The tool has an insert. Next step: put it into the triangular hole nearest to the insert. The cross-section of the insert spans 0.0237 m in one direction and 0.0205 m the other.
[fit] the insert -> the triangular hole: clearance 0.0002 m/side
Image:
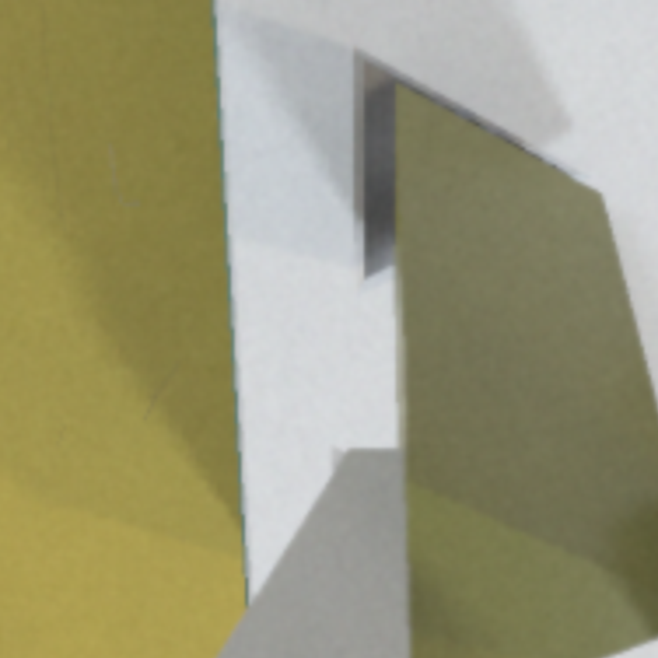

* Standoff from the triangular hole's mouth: 3.9 mm
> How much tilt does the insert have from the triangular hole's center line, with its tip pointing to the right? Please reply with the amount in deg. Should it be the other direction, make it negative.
1
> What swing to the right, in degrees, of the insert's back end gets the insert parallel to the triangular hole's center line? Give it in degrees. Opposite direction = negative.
1
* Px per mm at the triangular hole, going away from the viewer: 9.1
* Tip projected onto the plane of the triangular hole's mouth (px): (461, 177)
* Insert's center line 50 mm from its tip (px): (499, 536)
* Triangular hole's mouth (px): (432, 177)
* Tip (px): (464, 193)
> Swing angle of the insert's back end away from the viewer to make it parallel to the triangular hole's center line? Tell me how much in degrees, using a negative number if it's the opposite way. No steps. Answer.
-5
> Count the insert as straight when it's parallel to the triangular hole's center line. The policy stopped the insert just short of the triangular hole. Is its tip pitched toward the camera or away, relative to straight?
Its tip is pitched toward the camera.
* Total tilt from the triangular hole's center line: 5 deg
